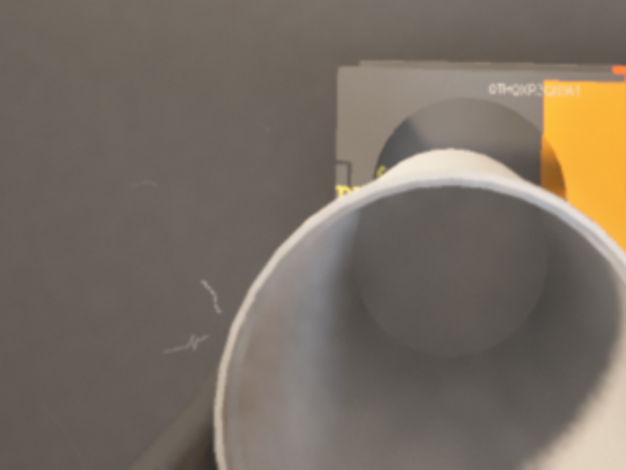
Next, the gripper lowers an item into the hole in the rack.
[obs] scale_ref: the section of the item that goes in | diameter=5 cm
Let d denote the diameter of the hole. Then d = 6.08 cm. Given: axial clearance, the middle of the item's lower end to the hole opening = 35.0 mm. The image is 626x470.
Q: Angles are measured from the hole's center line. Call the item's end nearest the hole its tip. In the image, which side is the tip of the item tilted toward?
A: Left
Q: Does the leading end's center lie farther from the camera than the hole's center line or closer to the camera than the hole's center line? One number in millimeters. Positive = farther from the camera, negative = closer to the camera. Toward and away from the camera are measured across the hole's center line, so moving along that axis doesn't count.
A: 2.7
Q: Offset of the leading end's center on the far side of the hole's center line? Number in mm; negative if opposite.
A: 2.7
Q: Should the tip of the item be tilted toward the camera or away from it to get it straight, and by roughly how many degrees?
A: Toward the camera, 5°
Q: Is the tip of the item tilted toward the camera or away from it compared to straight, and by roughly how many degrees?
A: Away from the camera, 5°
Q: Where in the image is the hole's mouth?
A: (467, 195)
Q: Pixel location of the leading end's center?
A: (450, 252)
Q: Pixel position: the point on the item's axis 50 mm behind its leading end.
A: (450, 372)
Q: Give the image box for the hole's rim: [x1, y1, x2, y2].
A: [372, 97, 566, 295]
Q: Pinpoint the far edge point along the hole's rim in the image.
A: (438, 289)
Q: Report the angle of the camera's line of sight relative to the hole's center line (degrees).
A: 19°
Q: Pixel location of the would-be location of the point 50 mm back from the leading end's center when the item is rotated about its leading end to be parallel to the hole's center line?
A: (408, 387)
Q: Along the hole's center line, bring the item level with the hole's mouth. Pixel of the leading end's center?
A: (465, 204)
